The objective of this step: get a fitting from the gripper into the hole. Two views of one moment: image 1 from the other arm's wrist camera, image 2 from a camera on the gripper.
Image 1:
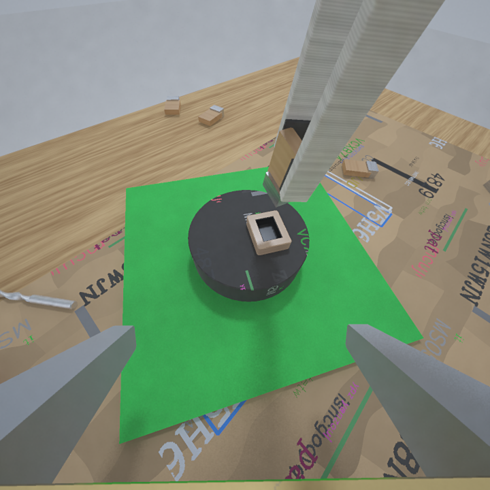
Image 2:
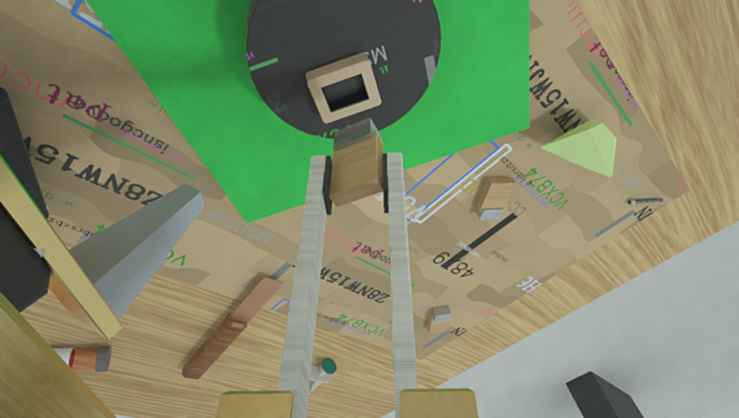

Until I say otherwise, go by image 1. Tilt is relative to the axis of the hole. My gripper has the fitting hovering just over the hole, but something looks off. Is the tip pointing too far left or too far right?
Too far left.
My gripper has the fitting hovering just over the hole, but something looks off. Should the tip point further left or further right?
Further right.
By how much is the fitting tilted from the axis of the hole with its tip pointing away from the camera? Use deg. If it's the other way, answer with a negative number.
10
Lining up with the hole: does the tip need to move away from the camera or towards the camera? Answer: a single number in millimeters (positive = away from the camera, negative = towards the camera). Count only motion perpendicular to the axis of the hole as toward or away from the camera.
0
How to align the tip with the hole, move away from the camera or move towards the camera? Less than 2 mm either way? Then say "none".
none
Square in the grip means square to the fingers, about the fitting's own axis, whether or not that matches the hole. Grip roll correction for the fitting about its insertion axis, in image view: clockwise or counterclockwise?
clockwise
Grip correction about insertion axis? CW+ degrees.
+23°
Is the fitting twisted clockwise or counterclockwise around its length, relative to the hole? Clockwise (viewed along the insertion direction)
Counterclockwise
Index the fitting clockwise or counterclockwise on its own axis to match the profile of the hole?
Clockwise
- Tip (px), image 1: [276, 193]
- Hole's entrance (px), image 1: [268, 228]
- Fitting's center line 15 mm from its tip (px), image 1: [285, 172]
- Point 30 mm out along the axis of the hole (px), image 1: [276, 190]
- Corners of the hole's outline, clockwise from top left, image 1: [255, 219], [272, 216], [281, 237], [263, 240]
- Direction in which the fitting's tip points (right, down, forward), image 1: [-0.10, 0.35, 0.93]
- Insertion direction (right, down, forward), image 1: [-0.04, 0.53, 0.85]
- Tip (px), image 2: [358, 133]
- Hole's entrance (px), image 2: [345, 93]
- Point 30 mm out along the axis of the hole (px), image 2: [358, 136]
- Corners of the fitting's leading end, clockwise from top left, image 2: [335, 131], [369, 117], [380, 135], [347, 148]
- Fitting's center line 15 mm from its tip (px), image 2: [357, 162]
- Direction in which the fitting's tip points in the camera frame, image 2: [0.01, -0.74, 0.68]
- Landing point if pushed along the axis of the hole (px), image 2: [346, 94]
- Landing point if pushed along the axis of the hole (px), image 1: [269, 228]
